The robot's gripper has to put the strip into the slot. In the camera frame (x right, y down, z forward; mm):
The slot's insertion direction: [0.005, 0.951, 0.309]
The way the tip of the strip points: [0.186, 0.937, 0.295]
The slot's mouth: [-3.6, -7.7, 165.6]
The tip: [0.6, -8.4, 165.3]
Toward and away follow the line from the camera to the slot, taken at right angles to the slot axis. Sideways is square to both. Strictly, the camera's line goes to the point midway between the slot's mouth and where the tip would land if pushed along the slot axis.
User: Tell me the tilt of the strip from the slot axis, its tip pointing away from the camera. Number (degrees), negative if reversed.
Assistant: -1
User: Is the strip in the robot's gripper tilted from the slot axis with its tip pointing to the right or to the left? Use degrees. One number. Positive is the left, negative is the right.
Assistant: -10
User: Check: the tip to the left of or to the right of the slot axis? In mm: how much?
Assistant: 4.2 mm right
